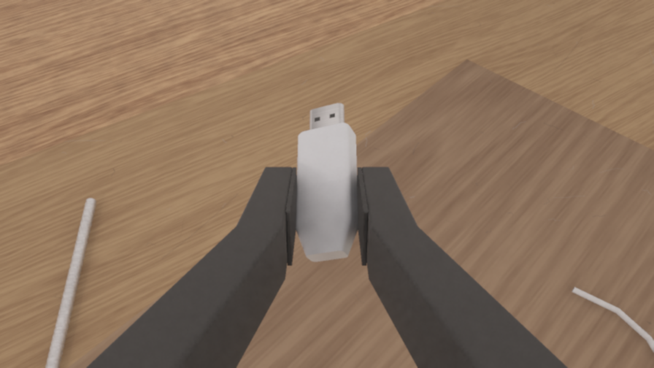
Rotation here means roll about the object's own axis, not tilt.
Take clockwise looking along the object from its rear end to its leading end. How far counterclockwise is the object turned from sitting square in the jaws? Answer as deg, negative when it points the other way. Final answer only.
22.2
